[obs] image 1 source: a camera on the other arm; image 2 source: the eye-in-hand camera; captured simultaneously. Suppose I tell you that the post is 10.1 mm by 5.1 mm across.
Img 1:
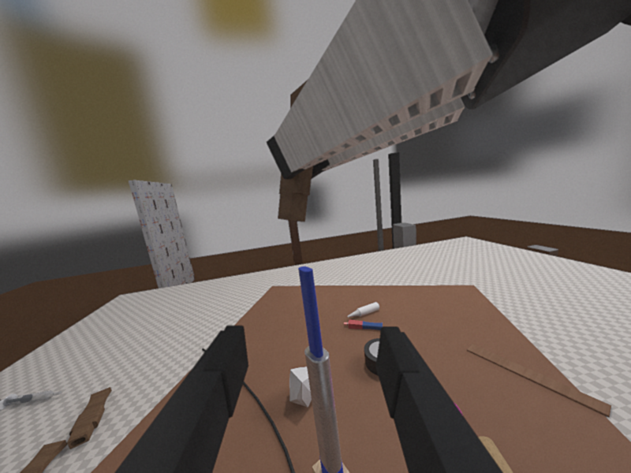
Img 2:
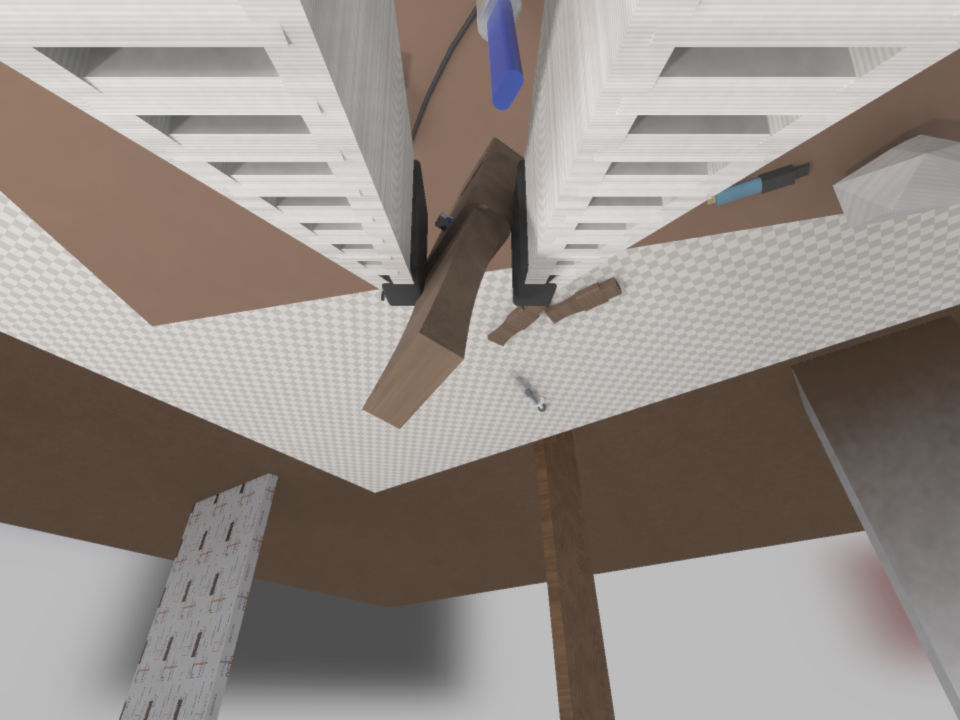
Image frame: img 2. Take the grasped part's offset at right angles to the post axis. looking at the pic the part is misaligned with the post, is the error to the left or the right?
to the left
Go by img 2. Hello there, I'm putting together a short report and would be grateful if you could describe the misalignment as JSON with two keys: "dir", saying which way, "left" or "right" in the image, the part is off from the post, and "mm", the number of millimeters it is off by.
{"dir": "left", "mm": 4.9}
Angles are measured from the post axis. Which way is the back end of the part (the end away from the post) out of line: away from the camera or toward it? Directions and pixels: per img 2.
Toward it
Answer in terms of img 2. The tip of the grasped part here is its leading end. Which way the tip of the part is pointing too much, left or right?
It points too much to the right.
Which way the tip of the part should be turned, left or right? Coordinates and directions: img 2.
It should be turned to the left.
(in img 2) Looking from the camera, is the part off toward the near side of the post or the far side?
Far side
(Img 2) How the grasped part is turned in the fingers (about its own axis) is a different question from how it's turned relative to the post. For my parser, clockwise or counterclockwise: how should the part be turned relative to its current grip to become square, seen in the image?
counterclockwise
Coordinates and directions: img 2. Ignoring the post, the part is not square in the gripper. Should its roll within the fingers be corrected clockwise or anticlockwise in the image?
Anticlockwise
